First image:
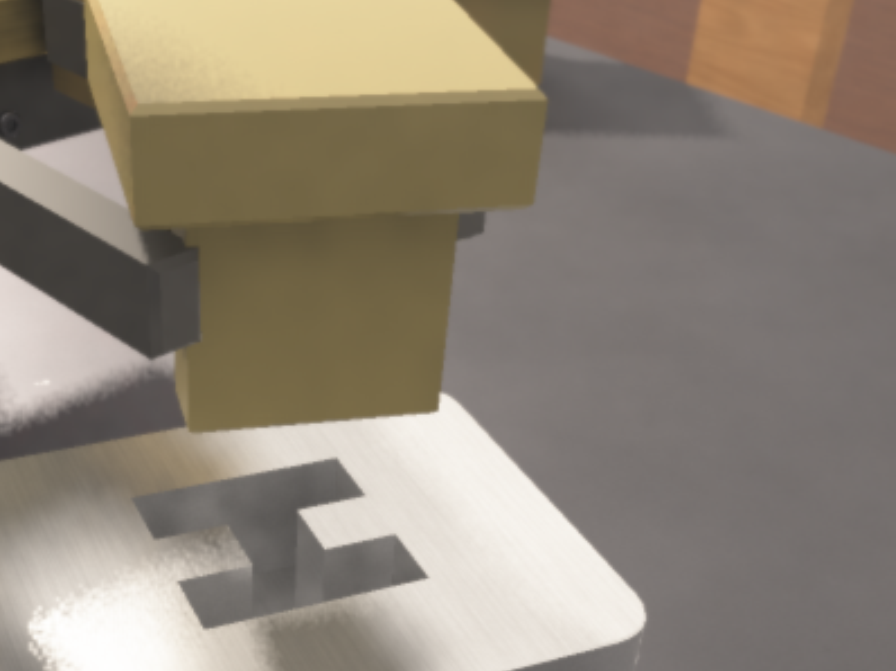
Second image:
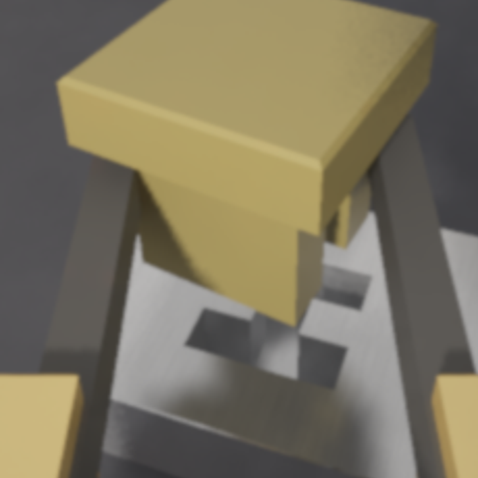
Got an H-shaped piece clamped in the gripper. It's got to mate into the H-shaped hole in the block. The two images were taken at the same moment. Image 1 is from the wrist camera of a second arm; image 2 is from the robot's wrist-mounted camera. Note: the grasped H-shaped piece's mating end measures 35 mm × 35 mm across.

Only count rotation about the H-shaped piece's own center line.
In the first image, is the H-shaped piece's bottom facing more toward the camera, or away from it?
away
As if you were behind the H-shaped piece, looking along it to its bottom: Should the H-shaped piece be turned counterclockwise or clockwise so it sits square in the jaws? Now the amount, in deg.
counterclockwise, 29°
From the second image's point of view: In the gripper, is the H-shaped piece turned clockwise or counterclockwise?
clockwise
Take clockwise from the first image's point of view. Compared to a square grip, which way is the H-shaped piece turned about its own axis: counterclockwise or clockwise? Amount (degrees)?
clockwise, 29°
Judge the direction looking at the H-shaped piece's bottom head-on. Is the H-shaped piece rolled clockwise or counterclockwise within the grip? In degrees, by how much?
counterclockwise, 29°
